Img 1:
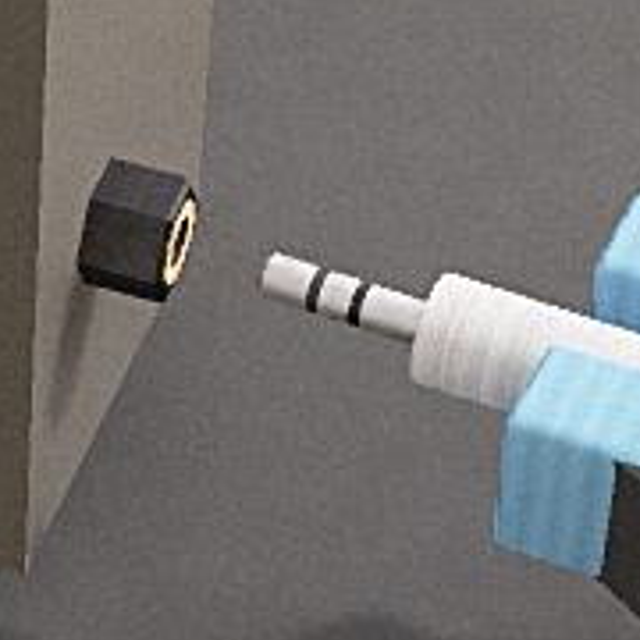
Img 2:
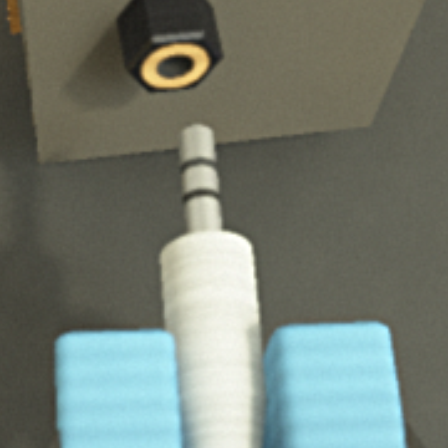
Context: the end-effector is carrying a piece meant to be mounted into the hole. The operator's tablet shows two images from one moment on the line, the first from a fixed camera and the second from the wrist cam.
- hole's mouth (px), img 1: (179, 242)
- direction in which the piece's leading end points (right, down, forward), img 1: [-0.90, -0.31, 0.29]
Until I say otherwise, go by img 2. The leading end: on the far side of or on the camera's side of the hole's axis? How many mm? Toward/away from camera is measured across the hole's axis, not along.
far side, 2.0 mm
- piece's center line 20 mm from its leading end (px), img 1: (504, 351)
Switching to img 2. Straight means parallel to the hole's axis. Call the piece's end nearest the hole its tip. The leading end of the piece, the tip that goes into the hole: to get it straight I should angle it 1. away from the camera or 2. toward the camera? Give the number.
2
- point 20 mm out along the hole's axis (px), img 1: (426, 308)
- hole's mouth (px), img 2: (175, 66)
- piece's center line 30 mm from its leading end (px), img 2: (219, 411)
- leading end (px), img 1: (264, 273)
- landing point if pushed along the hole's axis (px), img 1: (182, 251)
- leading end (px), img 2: (195, 131)
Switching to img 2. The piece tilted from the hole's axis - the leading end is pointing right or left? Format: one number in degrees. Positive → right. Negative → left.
5
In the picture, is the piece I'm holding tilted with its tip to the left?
No
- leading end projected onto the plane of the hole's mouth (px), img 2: (184, 76)
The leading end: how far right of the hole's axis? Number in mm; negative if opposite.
0.7
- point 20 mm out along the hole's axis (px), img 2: (209, 240)
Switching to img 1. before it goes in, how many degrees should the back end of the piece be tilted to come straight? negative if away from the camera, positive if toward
-5°
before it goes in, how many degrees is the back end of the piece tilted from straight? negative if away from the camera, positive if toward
+5°
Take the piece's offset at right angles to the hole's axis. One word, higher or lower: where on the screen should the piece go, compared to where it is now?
higher
